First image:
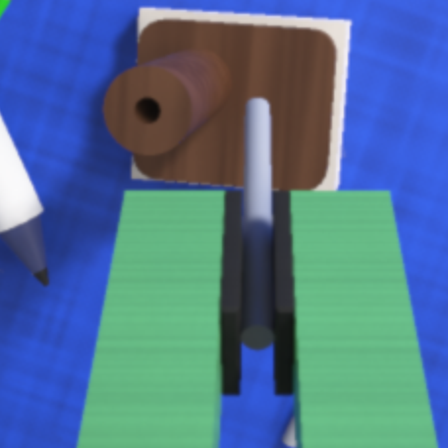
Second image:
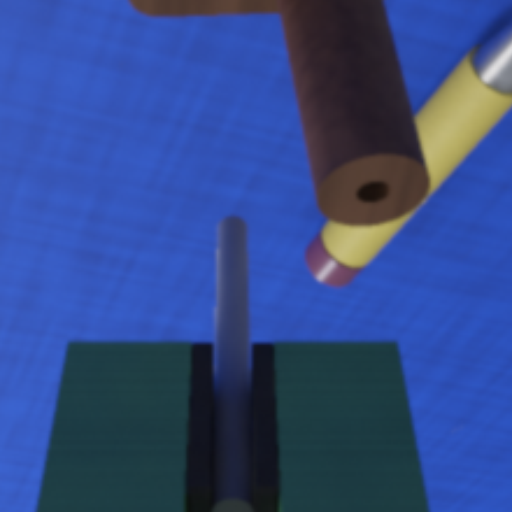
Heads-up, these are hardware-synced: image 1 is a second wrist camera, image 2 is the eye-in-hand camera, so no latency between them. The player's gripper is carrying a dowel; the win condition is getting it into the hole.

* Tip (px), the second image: (232, 228)
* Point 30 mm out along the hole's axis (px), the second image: (418, 388)
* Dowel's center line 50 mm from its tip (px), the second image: (232, 482)
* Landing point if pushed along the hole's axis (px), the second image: (229, 210)
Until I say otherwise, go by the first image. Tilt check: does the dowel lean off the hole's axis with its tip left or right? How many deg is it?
Left, 6.1°
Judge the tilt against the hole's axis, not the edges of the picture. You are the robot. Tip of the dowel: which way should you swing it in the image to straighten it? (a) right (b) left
a
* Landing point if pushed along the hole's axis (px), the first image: (259, 106)
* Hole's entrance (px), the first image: (147, 110)
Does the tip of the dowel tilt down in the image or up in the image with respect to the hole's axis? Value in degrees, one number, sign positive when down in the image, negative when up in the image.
-23.5
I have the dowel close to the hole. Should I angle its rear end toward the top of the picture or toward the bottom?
Top
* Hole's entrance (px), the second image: (373, 192)
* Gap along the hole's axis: 3.1 mm
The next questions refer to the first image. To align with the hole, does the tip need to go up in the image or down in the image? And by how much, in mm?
Down, 1.0 mm
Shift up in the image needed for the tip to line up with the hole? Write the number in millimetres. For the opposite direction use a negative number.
-1.0
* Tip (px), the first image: (257, 108)
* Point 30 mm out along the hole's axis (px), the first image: (101, 136)
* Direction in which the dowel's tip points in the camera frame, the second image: [0.00, -0.52, 0.86]
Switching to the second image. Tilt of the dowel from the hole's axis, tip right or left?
Right
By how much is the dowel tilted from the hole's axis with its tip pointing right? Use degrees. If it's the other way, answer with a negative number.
2.5
